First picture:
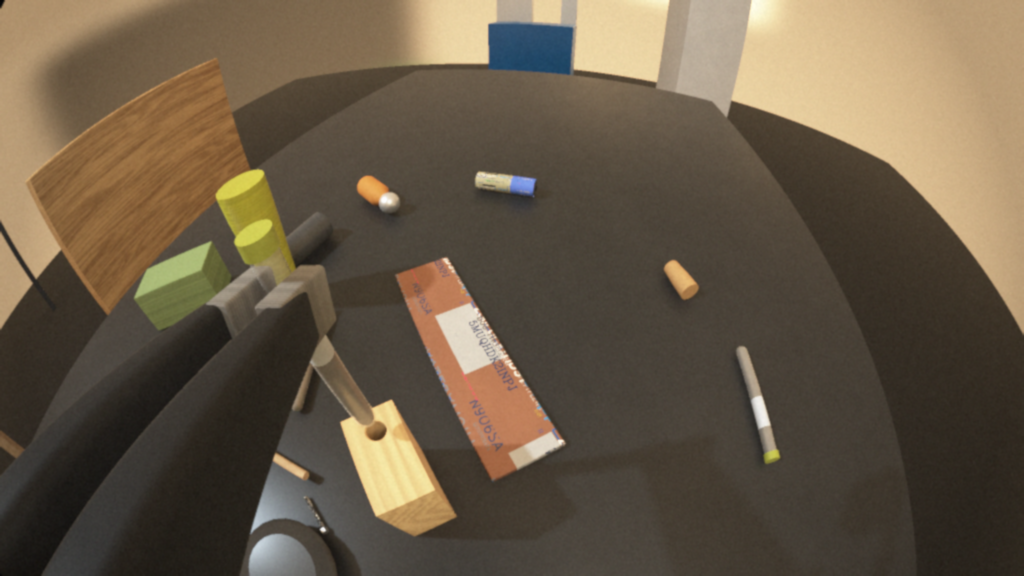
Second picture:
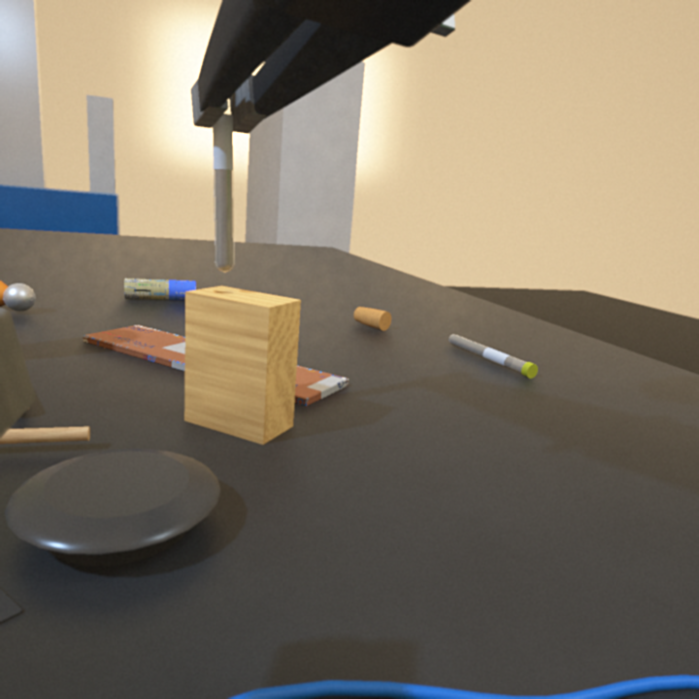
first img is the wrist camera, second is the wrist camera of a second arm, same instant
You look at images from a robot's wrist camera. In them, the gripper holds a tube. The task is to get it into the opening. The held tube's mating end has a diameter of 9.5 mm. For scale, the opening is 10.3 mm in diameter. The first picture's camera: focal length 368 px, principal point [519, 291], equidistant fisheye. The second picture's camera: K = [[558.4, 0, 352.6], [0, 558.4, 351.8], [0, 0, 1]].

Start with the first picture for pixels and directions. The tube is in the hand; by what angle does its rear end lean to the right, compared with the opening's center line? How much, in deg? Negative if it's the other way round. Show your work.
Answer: Leading end at [368, 421]
50 mm back along its center line: [320, 353]
If it were straight, that would be at [323, 356]
The difference has a component of 4.3 px to the left
At about 2.51 px/mm, that's 4.3 / 2.51 = 1.7 mm
Its rear end leans asin(1.7 / 50) = 2° that way, so its leading end points to the right
Answer: -2
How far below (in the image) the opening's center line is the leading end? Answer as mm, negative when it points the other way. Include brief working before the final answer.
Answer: Leading end at [368, 421], opening at [376, 430]
Gap along the axis ≈ 10.1 mm
Pushed straight in, it lands at [375, 430]
Its miss has a component of 0.5 px toward the bottom of the picture
Scale that way ≈ 1.99 px/mm
Offset = 0.5 / 1.99 = 0.3 mm
Answer: +0.3
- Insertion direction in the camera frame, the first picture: [-0.02, 0.70, 0.71]
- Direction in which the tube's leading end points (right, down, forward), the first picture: [0.02, 0.72, 0.69]
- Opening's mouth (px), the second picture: [224, 291]
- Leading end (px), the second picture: [225, 271]
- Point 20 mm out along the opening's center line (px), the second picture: [225, 252]
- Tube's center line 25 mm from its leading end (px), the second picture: [224, 220]
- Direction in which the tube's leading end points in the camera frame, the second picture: [-0.04, 0.96, 0.26]
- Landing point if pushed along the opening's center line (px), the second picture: [224, 291]
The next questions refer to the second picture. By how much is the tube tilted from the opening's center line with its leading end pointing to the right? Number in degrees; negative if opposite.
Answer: +2
